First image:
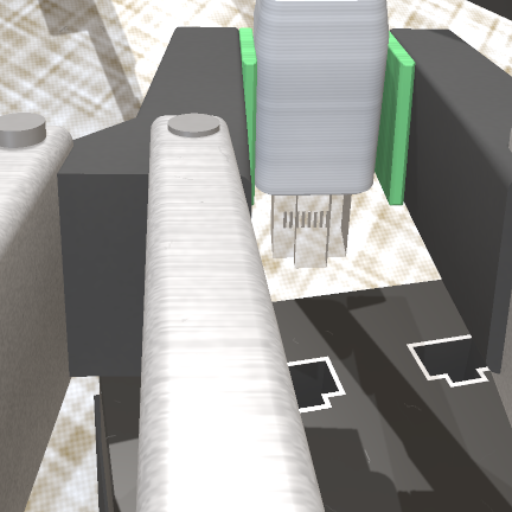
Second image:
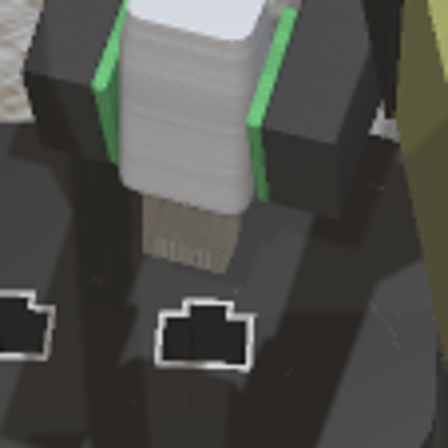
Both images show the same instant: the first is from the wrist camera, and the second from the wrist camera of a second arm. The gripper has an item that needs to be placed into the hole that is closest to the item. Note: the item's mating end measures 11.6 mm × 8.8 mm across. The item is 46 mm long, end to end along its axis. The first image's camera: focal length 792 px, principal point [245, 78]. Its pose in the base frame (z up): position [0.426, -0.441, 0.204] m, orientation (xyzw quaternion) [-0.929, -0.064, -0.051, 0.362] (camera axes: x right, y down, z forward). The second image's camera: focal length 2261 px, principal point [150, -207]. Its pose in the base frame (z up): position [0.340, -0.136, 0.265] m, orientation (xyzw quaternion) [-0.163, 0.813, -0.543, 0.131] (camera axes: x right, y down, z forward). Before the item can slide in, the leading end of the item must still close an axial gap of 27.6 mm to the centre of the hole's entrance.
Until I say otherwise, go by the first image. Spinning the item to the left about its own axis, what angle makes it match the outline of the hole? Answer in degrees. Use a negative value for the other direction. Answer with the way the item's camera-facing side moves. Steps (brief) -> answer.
Across its tip, its midline runs from [271, 244] to [343, 243]
Matched to the hole, that would run from [272, 250] to [341, 237]
So it's rolled about 13° to the left
=> -13
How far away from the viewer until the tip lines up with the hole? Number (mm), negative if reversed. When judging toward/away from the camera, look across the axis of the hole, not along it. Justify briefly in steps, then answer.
The first image: tip at [307, 243], hole at [298, 381]
The second image: tip at [190, 246], hole at [204, 340]
Let g be the gap along the axis, d the offset away from the first image's camera, and s the offset to the right in the first image
s ≈ -0.8 mm
In the first image it looks 20.8 mm out along the axis: 0.7 g + 0.71 d = 20.8
In the second image it looks 12.5 mm out along the axis: 0.52 g - 0.72 d + 0.47 s = 12.5
Solving: g = 27.6 mm, d = 2.1 mm
=> -2.1
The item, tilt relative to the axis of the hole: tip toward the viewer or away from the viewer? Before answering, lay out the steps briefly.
If it were straight, the item would be seen about 54° from end-on
It's seen about 46° from end-on
Its tail end leans 54 - 46 = 8° toward the viewer, so its tip points away from the viewer
=> away
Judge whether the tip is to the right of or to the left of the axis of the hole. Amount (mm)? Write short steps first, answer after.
Tip at [307, 243], hole at [298, 381]
Gap along the axis ≈ 27.6 mm
Pushed straight in, it lands at [294, 372]
Its miss has a component of 4.8 px to the left
Scale that way ≈ 5.75 px/mm
Offset = 4.8 / 5.75 = 0.8 mm
=> left, 0.8 mm
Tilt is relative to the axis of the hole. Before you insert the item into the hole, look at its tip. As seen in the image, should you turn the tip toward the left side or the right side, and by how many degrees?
The left side, 2 degrees
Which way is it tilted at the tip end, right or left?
right
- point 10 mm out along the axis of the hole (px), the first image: [303, 336]
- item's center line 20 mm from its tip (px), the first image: [313, 144]
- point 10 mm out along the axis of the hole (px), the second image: [199, 303]
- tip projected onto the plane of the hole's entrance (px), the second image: [204, 352]
